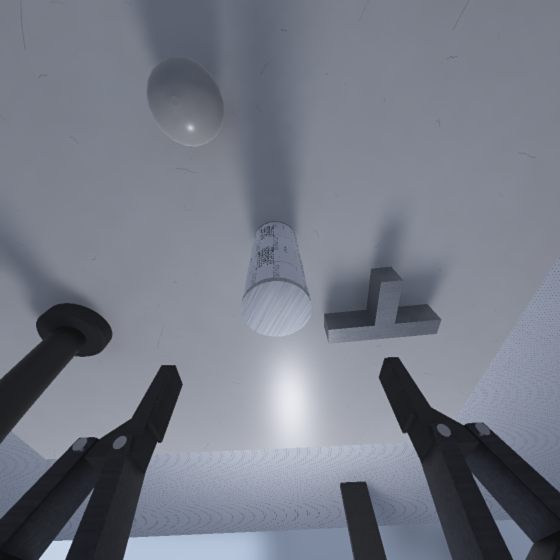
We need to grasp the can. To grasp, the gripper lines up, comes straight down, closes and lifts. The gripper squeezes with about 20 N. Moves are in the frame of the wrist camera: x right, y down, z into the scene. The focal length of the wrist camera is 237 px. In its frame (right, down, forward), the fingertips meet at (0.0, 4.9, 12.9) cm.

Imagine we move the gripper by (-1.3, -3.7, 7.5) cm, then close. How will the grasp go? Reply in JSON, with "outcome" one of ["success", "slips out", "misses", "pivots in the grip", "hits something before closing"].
{"outcome": "success"}

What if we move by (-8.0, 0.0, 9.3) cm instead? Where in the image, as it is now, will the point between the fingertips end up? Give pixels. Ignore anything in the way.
(194, 332)

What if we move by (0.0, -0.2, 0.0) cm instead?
(280, 367)

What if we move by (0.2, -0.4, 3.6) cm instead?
(283, 344)

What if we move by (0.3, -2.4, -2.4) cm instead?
(288, 338)

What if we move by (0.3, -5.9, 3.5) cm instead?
(285, 265)

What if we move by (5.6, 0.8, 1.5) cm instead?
(373, 374)

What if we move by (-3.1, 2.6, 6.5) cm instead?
(242, 372)

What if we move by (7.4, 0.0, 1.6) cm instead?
(402, 360)
